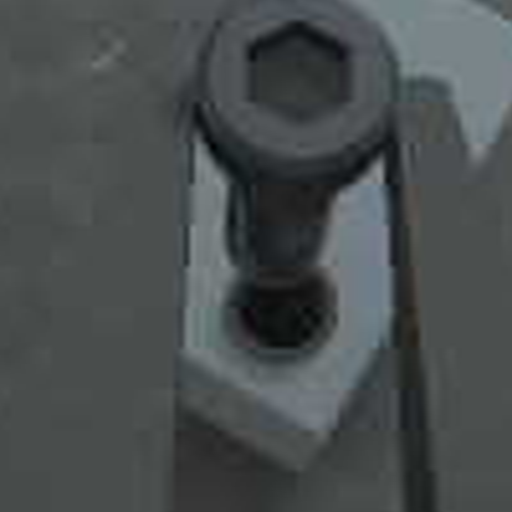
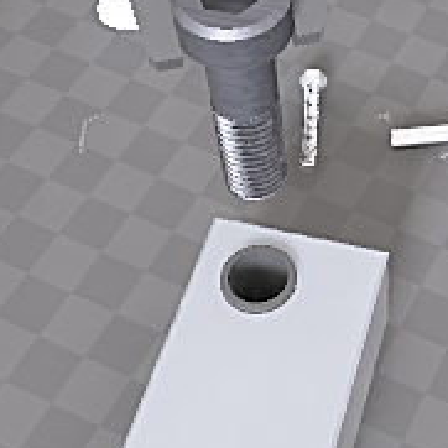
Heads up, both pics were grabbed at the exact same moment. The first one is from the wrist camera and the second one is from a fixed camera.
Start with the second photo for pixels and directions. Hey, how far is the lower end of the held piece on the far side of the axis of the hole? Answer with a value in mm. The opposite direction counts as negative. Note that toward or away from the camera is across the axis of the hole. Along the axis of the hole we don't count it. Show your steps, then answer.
The second photo: tip at [256, 176], hole at [258, 276]
The first photo: tip at [274, 241], hole at [281, 305]
Let g be the gap along the axis, d the offset away from the second photo's camera, and s the offset to the right in the second photo
s ≈ 2.5 mm
In the second photo it looks 18.7 mm out along the axis: 0.51 g + 0.86 d - 0.01 s = 18.7
In the first photo it looks 7.4 mm out along the axis: 0.26 g - 0.96 d - 0.08 s = 7.4
Solving: g = 34.4 mm, d = 1.4 mm
=> 1.4
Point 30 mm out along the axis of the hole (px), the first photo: [293, 242]
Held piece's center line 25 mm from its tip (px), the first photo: [284, 169]
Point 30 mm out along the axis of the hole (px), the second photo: [246, 198]
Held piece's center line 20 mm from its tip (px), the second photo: [247, 111]
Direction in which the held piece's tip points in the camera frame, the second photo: [-0.06, 0.61, 0.79]
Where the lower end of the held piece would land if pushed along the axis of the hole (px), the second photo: [269, 268]
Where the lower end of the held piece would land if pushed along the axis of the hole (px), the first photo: [263, 313]
